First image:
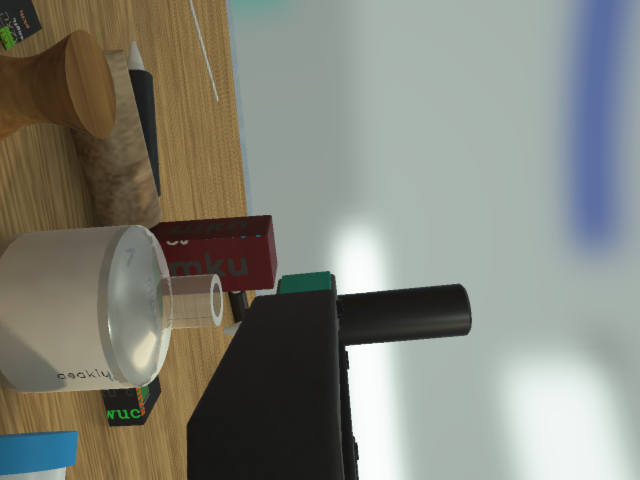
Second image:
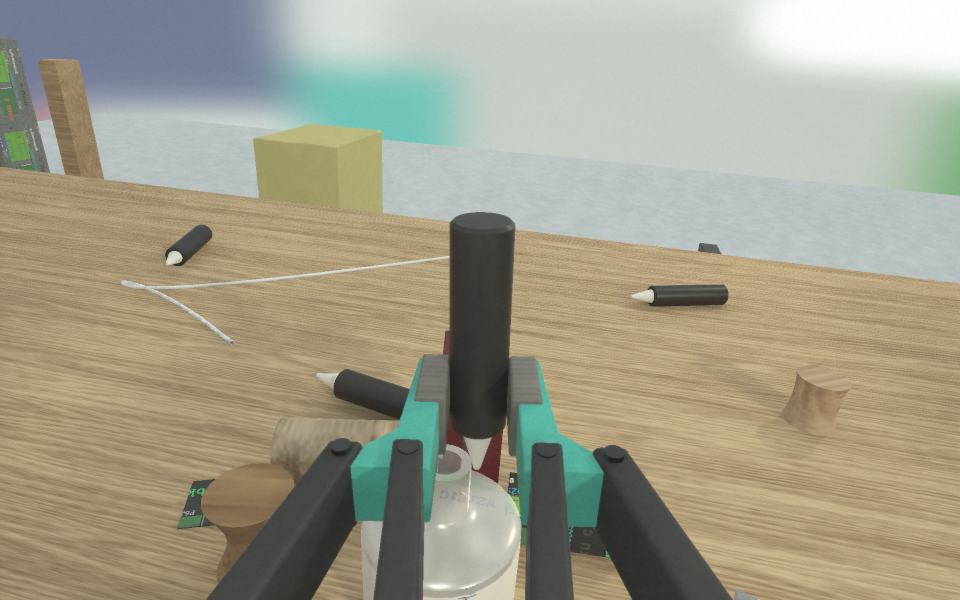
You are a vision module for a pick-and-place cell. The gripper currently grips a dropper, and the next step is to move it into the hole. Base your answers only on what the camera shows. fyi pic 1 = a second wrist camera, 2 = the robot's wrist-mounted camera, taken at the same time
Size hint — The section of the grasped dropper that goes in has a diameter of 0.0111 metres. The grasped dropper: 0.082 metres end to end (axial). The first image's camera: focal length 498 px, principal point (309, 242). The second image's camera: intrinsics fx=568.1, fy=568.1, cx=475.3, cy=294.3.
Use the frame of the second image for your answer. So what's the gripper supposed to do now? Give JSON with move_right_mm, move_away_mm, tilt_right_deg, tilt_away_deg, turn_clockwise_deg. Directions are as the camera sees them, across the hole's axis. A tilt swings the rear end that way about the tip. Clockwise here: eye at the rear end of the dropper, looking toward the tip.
{"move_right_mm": -10.5, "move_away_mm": 3.3, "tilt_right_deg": 2, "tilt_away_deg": 0, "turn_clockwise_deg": 0}
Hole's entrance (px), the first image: (217, 299)
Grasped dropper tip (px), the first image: (224, 330)
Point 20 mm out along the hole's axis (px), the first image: (275, 296)
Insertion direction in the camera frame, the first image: [-1.00, 0.07, 0.05]
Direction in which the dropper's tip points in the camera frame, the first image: [-0.99, 0.10, 0.06]
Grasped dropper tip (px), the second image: (476, 467)
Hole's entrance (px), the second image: (444, 462)
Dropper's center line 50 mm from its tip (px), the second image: (480, 328)
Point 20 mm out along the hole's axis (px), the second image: (446, 411)
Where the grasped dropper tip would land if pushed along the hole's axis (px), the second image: (476, 470)
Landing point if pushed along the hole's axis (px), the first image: (219, 331)
